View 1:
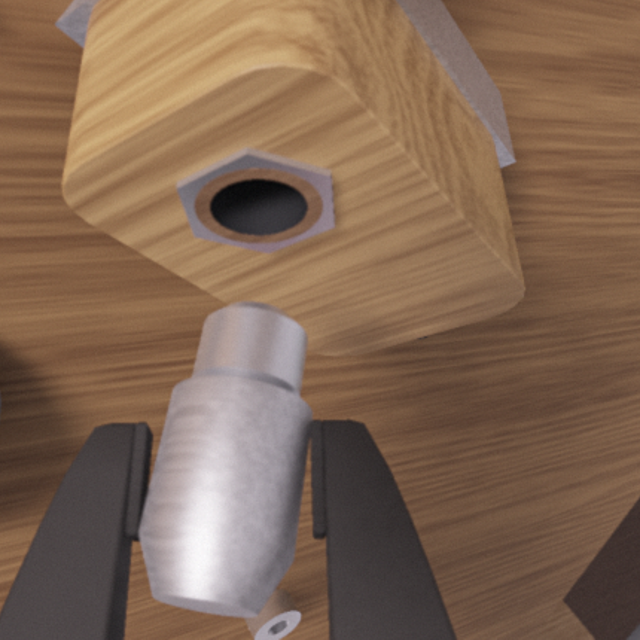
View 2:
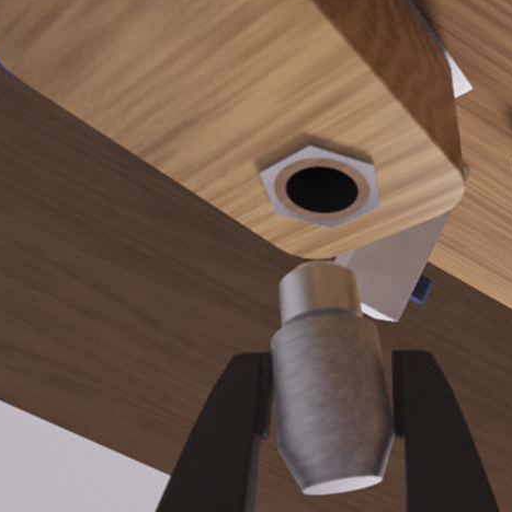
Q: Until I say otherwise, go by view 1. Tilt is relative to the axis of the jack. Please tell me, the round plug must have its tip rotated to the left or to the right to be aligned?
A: To the left.
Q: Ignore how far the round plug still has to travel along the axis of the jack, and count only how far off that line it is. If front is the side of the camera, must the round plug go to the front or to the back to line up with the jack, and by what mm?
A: To the back, 1 mm.
